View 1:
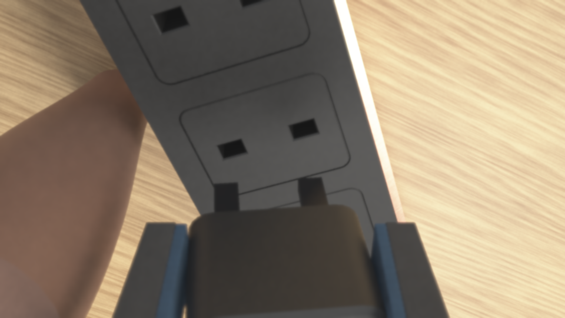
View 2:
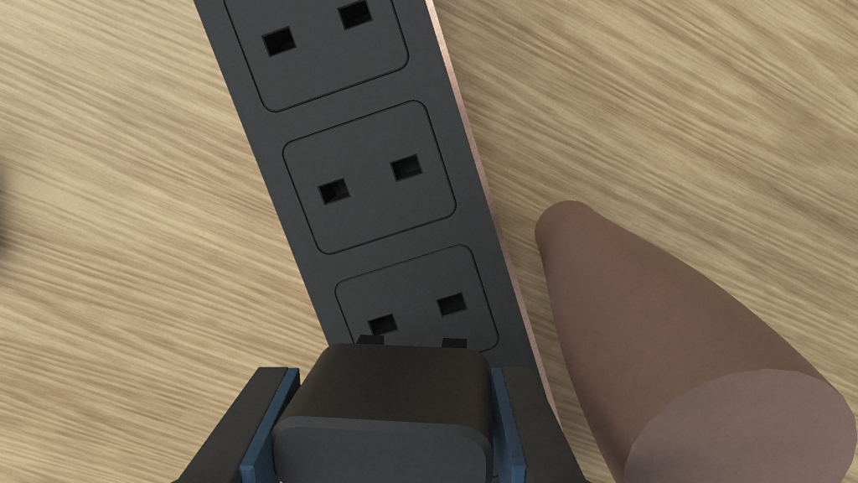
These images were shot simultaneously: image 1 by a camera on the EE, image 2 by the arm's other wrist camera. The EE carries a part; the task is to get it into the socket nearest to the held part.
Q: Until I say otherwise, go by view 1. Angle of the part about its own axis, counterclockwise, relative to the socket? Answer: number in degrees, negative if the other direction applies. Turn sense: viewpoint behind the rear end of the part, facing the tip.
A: -18
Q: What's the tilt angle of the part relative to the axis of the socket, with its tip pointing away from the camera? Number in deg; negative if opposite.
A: +2
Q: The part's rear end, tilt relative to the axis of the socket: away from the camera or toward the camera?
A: Toward
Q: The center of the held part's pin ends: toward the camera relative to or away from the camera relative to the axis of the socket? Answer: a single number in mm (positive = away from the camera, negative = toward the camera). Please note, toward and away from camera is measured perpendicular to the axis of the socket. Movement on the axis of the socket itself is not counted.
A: 0.0
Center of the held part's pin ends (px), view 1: (268, 185)
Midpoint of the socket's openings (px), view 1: (267, 139)
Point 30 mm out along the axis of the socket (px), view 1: (267, 210)
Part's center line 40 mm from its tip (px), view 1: (283, 303)
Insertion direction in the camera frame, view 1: [-0.02, -0.61, 0.79]
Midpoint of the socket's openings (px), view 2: (417, 315)
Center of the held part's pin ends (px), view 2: (413, 342)
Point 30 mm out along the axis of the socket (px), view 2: (412, 358)
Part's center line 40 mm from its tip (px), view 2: (387, 431)
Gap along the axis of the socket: 20.3 mm
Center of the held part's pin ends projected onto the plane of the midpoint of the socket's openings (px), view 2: (416, 315)
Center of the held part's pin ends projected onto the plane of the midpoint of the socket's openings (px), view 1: (267, 139)
